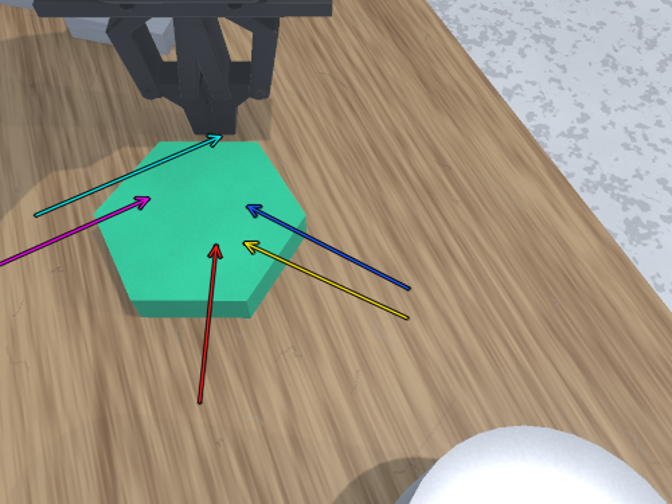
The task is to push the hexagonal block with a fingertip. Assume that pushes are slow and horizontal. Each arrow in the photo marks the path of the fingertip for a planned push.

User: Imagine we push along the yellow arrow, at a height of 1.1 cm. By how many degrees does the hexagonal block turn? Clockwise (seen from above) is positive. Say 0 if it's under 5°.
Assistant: 0
